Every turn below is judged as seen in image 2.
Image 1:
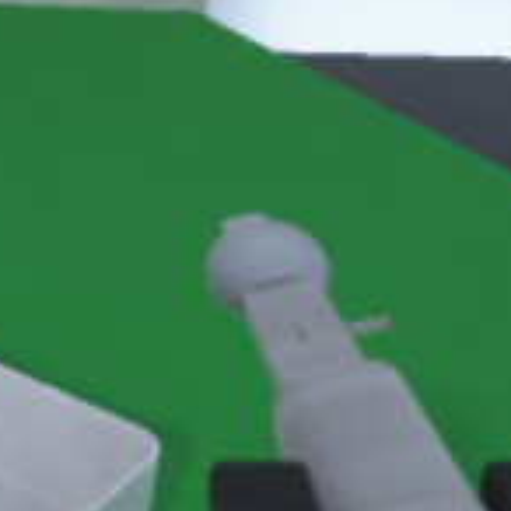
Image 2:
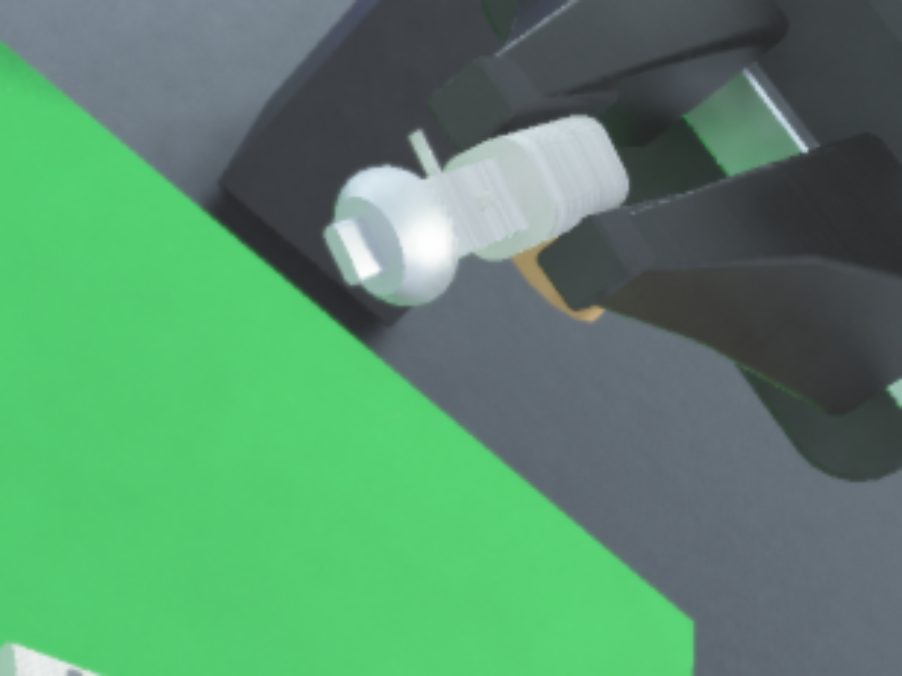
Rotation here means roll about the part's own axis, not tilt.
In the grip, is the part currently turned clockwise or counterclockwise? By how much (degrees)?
Clockwise, 11 degrees
